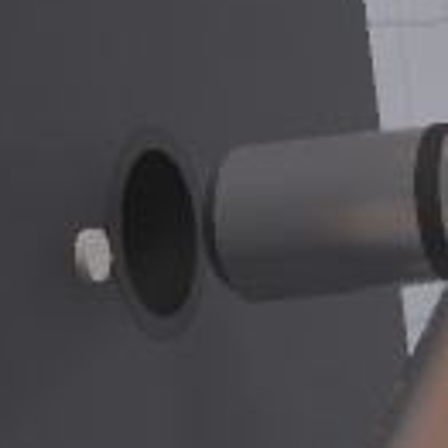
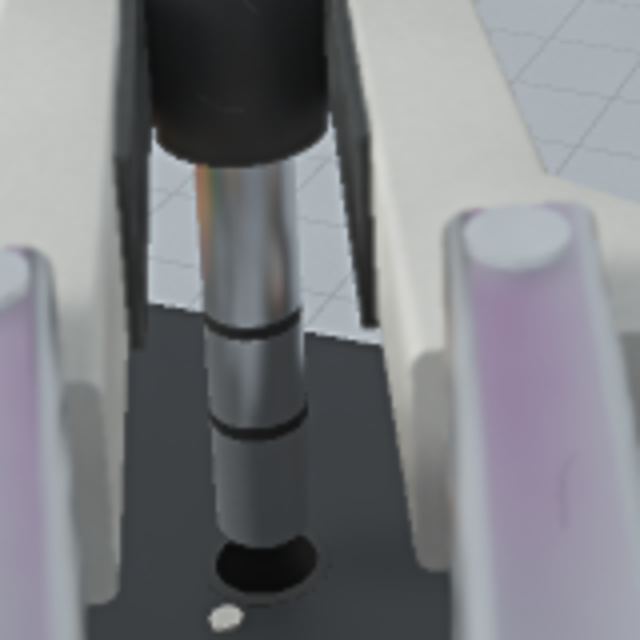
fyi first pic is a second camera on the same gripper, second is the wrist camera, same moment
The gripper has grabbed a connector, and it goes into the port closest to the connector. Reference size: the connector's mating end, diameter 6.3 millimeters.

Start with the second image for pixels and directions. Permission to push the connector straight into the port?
Yes. It's lined up and straight, so slide it straight in.
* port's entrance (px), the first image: [159, 232]
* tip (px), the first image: [225, 227]
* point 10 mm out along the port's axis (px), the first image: [400, 205]
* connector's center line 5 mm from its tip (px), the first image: [345, 213]
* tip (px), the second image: [266, 527]
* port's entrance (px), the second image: [266, 561]
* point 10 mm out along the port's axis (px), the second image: [259, 435]
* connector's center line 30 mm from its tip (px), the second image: [242, 125]
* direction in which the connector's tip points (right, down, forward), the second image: [0.02, 0.94, 0.33]
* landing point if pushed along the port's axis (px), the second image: [268, 560]
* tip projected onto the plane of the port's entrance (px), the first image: [160, 234]
